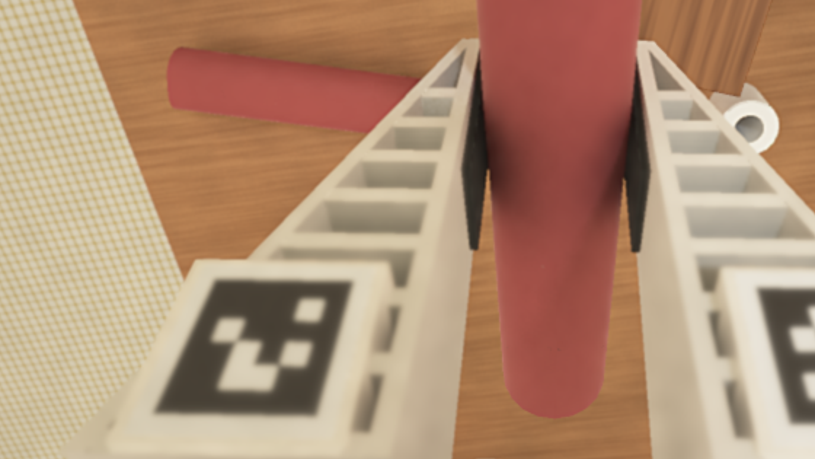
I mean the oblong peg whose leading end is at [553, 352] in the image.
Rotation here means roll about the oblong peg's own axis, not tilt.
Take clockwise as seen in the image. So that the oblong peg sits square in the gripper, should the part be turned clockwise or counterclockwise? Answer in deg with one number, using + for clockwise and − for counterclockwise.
2

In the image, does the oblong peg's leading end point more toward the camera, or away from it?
away
